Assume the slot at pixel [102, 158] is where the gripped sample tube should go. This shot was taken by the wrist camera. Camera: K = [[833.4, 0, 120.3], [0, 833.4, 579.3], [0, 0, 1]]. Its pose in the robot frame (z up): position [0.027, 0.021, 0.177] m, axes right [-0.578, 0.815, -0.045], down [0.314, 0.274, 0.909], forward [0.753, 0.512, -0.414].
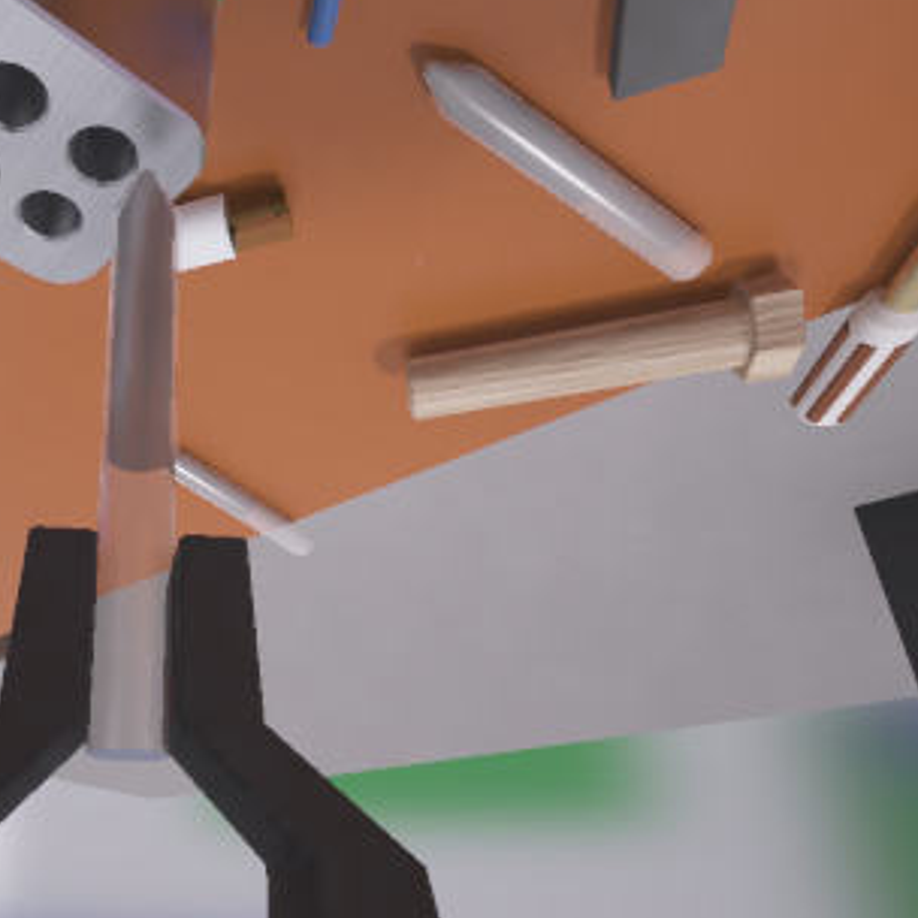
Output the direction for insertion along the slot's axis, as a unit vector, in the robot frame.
[-0.09, 0.00, -1.00]
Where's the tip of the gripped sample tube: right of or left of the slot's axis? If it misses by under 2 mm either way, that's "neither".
right
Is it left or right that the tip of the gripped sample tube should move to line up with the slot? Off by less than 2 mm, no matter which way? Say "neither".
left
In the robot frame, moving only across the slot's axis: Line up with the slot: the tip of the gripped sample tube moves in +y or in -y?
-y
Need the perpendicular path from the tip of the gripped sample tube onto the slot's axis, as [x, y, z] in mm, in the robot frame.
[5.7, -6.0, -0.5]
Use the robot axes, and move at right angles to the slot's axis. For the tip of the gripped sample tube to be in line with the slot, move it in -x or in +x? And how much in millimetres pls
+x, 5.7 mm
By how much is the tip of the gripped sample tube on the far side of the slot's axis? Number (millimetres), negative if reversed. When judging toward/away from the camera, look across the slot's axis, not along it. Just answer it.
-2.1
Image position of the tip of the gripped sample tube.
(148, 171)
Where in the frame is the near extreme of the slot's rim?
(104, 129)
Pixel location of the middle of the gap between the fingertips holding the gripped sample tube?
(134, 564)
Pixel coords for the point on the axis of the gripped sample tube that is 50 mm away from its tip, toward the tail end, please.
(139, 431)
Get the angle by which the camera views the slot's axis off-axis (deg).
43 degrees
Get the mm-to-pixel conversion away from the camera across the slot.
4.7
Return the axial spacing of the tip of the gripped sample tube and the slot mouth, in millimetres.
3.6 mm
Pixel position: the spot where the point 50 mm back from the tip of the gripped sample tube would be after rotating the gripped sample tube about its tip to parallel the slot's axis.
(119, 430)
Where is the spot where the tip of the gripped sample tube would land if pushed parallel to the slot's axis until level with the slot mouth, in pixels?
(149, 155)
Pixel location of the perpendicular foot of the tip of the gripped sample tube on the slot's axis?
(99, 174)
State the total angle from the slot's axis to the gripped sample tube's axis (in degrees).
3 degrees
